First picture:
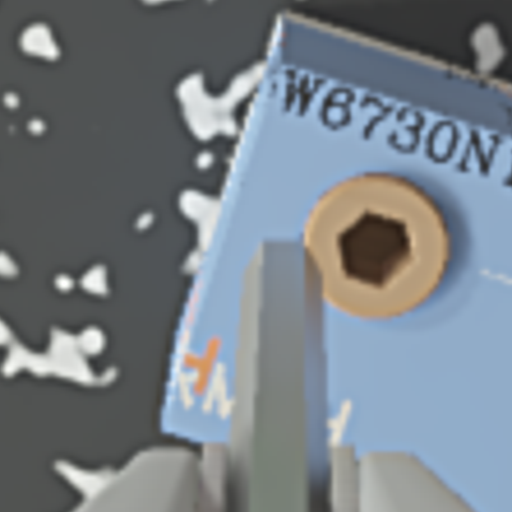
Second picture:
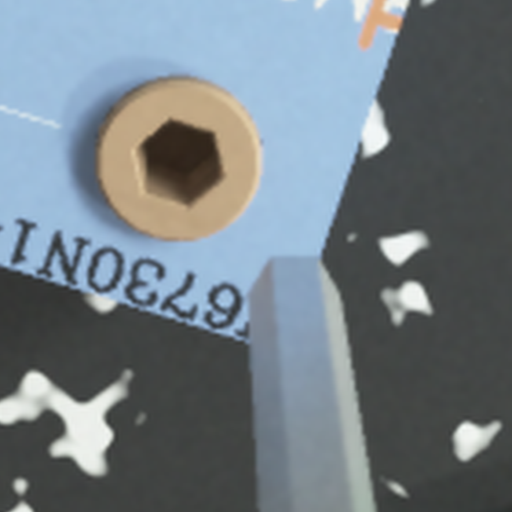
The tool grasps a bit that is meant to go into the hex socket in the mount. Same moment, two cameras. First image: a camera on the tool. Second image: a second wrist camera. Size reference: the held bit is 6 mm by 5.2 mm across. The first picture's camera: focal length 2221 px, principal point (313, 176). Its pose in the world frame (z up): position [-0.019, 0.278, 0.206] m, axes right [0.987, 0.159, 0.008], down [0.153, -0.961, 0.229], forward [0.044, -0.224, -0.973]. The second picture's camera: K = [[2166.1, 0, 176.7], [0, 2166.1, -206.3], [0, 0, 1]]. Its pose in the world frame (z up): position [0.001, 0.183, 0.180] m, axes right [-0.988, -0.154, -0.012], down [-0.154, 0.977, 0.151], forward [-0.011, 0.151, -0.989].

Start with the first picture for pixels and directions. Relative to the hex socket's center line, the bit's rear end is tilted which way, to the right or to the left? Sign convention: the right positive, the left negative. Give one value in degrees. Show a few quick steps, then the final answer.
Tip at (282, 271)
30 mm back along its center line: (280, 404)
If it were straight, that would be at (280, 404)
The difference has a component of 0.0 px to the right
At about 16.27 px/mm, that's 0.0 / 16.27 = 0.0 mm
Its rear end leans asin(0.0 / 30) = 0° that way
Final answer: 0

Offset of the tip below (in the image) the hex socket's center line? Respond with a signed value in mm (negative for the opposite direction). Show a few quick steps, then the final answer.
Tip at (282, 271), hex socket at (376, 249)
Gap along the axis ≈ 17.2 mm
Pushed straight in, it lands at (284, 214)
Its miss has a component of 35.0 px toward the top of the picture
Scale that way ≈ 11.87 px/mm
Offset = 35.0 / 11.87 = 2.9 mm
Final answer: -2.9

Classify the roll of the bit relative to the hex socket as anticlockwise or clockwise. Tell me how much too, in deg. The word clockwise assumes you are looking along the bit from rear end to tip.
Anticlockwise, 17°
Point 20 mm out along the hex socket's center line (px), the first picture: (386, 320)
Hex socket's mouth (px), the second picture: (178, 163)
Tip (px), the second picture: (293, 292)
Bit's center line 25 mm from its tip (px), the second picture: (312, 469)
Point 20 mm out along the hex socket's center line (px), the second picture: (174, 264)
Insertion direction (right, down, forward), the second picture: [0.01, -0.15, 0.99]
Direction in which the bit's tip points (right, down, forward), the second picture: [0.01, -0.15, 0.99]
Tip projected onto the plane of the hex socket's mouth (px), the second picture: (283, 202)
